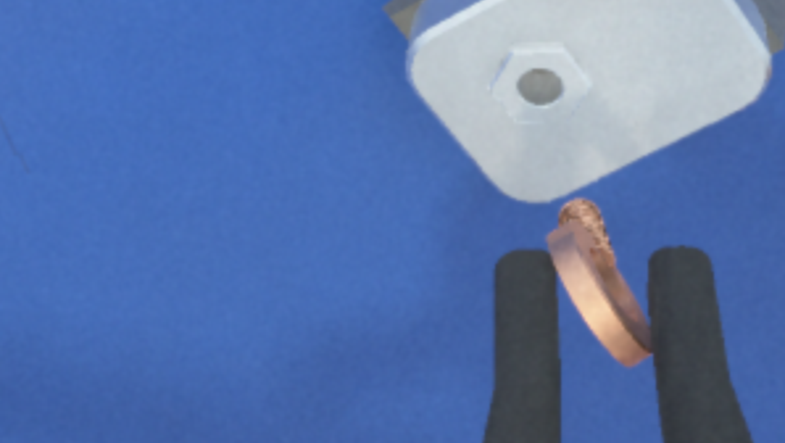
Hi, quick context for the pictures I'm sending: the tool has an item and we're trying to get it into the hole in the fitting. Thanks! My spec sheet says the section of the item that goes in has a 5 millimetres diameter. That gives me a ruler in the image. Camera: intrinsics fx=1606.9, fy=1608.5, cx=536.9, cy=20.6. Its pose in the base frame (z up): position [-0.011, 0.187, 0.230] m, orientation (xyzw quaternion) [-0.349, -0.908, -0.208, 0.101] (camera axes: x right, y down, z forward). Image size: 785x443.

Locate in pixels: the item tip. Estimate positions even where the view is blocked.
[578, 217]
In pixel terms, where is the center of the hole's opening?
[540, 88]
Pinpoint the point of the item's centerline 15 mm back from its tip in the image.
[600, 287]
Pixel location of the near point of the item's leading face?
[578, 198]
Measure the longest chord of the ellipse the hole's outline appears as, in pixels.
45
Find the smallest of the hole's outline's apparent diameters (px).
36
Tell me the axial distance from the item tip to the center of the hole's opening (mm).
25
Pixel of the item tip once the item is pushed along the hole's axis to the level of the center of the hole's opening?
[579, 88]
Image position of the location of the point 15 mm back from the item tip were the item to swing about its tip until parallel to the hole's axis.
[578, 309]
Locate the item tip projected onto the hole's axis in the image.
[535, 216]
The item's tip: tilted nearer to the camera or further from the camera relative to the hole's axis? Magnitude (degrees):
10° further
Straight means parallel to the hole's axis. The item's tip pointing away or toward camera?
away
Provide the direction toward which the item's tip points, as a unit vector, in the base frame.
[-0.20, 0.08, -0.98]
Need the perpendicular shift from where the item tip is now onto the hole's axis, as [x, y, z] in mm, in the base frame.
[3.6, -2.8, -1.7]
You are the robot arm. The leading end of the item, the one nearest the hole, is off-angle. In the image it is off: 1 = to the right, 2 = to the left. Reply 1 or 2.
2
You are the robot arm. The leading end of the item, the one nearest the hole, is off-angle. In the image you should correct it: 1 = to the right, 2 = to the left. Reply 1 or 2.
1
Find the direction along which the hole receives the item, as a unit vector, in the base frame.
[-0.41, 0.03, -0.91]
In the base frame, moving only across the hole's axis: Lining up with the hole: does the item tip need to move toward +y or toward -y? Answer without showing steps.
-y
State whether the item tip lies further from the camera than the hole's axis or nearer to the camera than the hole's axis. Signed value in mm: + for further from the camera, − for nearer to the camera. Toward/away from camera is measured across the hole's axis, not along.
0
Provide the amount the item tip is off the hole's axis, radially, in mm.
5
